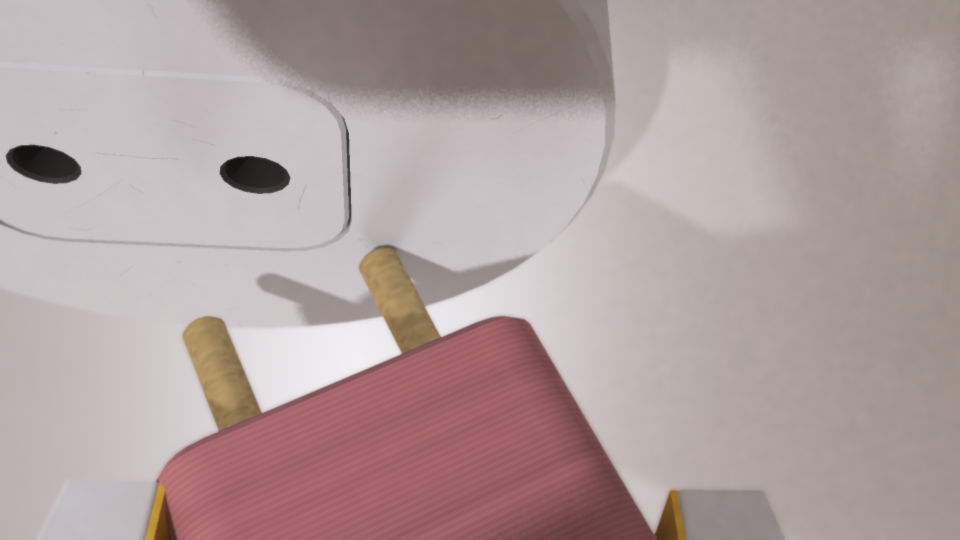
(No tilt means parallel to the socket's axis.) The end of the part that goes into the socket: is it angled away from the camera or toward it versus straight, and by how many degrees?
Away from the camera, 10°
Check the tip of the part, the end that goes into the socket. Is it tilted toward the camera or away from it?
Away from it
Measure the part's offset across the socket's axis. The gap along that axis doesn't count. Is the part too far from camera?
Yes
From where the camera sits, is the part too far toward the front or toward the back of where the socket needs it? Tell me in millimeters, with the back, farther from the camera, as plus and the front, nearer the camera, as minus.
+11.2 mm
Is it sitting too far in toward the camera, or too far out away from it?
Too far out away from it
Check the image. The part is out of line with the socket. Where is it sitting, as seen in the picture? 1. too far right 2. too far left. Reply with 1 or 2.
1
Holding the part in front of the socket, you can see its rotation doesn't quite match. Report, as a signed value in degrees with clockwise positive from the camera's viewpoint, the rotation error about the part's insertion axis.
-2 degrees
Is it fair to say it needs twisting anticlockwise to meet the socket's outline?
No
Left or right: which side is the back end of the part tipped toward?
Right
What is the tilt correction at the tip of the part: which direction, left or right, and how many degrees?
Right, 25°
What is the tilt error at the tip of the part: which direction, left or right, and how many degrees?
Left, 25°
